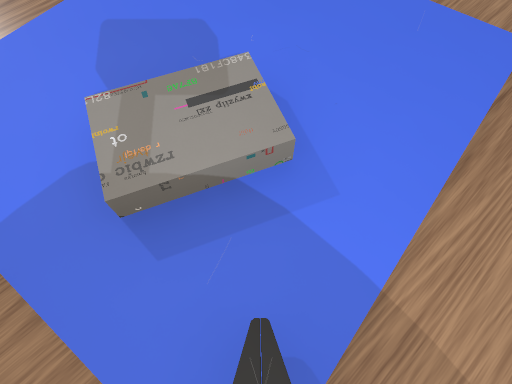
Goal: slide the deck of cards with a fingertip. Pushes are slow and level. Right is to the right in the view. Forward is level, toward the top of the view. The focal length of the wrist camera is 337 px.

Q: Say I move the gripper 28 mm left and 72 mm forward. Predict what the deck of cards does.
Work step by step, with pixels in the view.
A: The push goes from (260, 321) to (198, 156).
In the view, it goes mostly up.
The center of mass is at (189, 128).
The push's line passes through the center of mass.
Pushing up, through the center of mass, slides it with almost no turn.
Answer: It slides along with almost no turn.

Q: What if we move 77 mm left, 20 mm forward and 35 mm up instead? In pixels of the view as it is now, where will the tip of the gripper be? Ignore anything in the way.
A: (6, 237)
